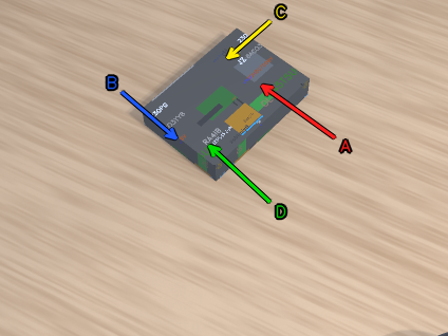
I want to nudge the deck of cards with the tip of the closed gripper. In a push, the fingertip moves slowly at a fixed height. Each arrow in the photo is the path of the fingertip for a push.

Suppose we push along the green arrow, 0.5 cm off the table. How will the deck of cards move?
It slides, and turns clockwise by about 20° (seen from above).
